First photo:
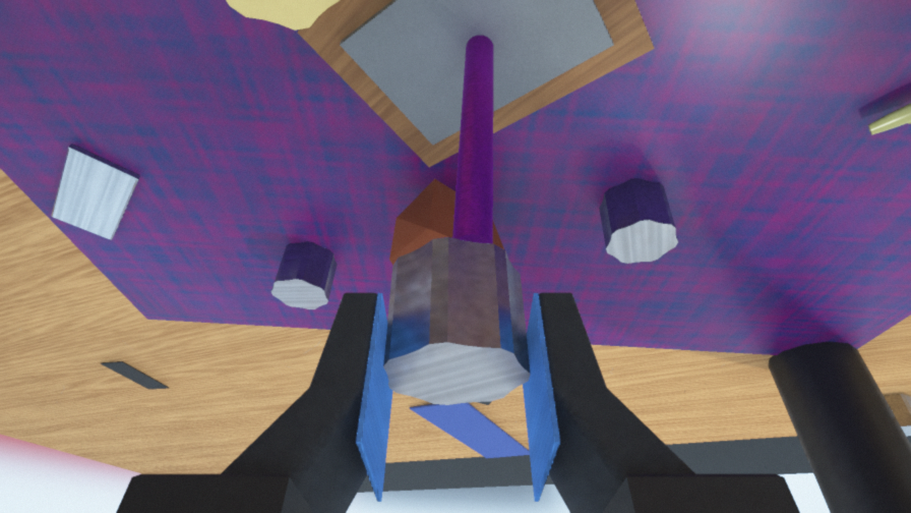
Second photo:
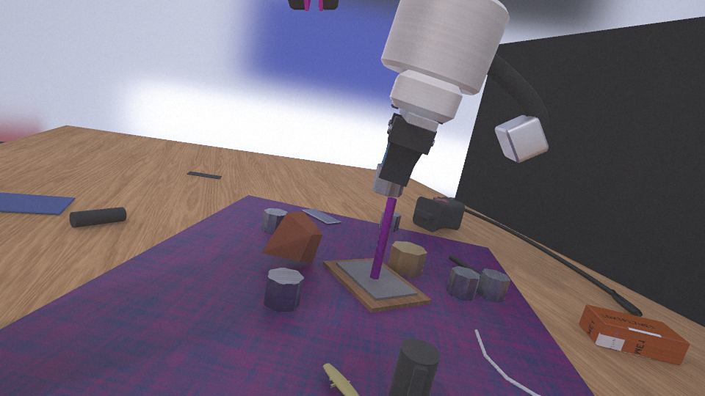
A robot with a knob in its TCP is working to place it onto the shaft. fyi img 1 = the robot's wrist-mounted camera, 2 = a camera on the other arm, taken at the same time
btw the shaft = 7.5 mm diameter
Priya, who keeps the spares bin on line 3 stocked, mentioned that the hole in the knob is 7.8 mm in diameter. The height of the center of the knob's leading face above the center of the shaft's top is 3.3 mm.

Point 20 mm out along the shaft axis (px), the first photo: x=468, y=345

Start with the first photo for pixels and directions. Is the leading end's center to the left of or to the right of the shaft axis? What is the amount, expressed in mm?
Left, 2.8 mm

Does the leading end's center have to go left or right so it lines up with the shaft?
Right
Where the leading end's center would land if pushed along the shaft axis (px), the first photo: x=456, y=263
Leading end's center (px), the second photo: x=386, y=192

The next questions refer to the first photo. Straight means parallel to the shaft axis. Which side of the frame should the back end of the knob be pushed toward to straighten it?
Left

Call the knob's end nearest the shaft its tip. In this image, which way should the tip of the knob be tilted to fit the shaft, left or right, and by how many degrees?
Right, 3.0 degrees
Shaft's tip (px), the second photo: x=392, y=198
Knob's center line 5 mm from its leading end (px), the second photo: x=388, y=186
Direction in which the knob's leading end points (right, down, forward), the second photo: [-0.20, 0.94, 0.28]
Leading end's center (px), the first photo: x=455, y=277

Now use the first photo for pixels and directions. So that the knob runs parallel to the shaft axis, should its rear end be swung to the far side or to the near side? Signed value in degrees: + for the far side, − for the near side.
1.0
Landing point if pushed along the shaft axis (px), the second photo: x=385, y=196
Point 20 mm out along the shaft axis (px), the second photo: x=397, y=173
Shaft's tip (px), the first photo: x=472, y=247

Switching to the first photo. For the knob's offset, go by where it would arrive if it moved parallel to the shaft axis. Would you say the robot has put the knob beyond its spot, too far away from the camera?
Yes
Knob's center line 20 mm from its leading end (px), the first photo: x=455, y=376
